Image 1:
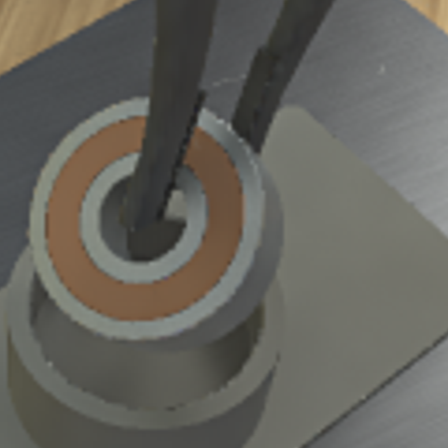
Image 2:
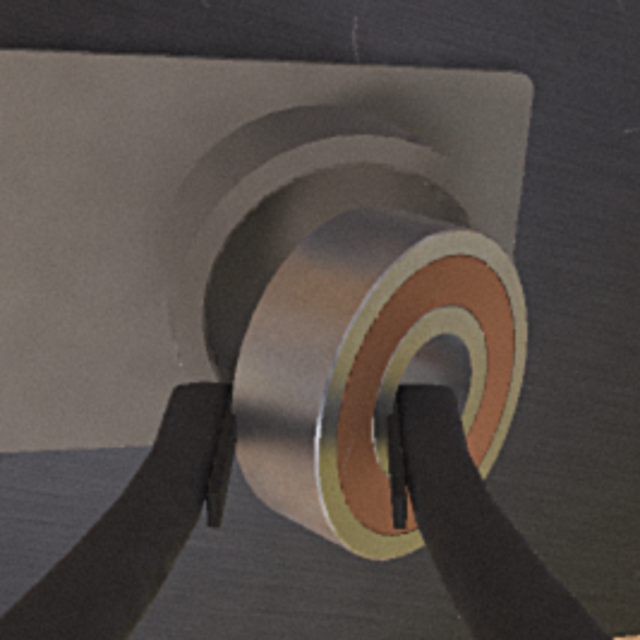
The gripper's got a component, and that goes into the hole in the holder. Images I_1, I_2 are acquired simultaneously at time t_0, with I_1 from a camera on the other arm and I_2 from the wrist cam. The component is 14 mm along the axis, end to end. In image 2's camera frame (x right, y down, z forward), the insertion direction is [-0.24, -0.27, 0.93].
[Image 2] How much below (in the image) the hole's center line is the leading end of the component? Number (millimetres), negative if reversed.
0.9
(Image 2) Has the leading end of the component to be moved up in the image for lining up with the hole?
Yes
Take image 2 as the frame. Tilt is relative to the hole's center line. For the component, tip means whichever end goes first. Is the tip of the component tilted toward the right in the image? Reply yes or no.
no
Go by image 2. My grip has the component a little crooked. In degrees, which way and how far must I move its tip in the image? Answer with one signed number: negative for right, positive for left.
-33°
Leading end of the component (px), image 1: (168, 234)
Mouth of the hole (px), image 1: (146, 306)
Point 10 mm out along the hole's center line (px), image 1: (150, 275)
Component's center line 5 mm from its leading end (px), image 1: (159, 228)
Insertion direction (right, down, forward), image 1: [0.05, 0.54, 0.84]
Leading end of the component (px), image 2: (350, 363)
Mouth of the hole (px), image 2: (351, 308)
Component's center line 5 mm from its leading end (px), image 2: (378, 374)
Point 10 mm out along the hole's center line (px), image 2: (370, 333)
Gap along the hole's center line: 17.1 mm
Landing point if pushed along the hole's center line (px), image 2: (319, 317)
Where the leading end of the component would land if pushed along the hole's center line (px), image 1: (161, 288)
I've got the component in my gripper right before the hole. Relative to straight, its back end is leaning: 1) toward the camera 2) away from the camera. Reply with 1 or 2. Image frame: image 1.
1
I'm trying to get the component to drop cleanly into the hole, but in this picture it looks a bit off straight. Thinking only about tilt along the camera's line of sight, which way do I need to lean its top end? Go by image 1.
Away from the camera
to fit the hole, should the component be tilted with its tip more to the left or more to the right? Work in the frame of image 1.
left
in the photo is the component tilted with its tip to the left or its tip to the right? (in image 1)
right
